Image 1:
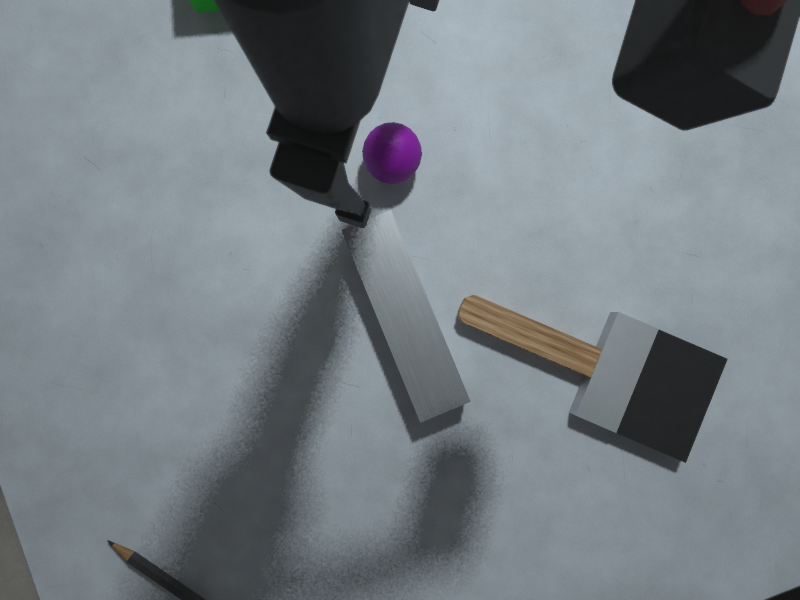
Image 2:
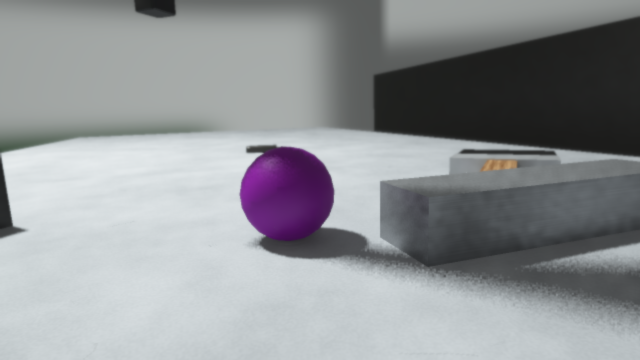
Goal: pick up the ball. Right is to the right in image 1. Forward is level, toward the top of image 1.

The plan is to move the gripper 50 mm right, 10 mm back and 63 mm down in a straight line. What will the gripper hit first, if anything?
Nothing
